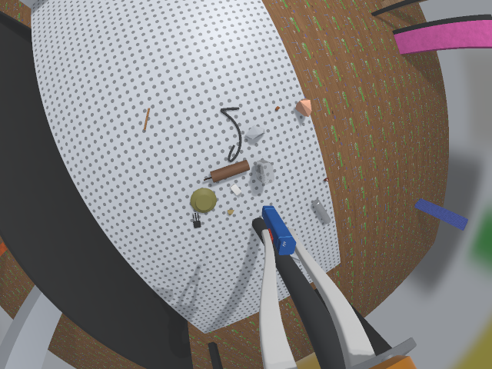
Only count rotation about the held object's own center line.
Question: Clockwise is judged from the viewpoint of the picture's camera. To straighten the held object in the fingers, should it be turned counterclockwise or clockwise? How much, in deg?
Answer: Counterclockwise, 4.1 degrees
